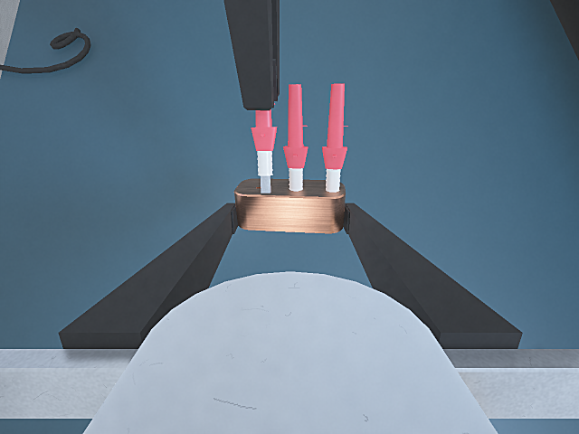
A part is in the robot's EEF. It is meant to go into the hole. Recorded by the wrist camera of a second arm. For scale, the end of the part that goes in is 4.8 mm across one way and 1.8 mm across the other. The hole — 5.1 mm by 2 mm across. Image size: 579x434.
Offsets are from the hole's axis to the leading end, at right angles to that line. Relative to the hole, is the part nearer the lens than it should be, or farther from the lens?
Nearer
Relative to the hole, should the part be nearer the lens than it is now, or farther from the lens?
Farther
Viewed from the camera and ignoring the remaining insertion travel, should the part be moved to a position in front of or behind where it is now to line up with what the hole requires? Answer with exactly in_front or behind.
behind
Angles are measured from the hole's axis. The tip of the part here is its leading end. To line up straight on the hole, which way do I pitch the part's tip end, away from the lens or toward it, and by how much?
Away from the lens, 13°
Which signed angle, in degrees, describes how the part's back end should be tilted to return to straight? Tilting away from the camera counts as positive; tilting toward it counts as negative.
-13°
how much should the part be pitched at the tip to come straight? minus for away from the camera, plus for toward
-13°
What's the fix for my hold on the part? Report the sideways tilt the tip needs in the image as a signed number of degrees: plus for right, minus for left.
2°
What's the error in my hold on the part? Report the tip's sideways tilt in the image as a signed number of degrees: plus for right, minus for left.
-2°
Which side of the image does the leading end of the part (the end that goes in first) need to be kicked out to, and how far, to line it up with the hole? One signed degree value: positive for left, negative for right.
-2°
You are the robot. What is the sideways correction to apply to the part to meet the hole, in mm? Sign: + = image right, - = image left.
-2.6 mm
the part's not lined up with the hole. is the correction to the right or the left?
to the left
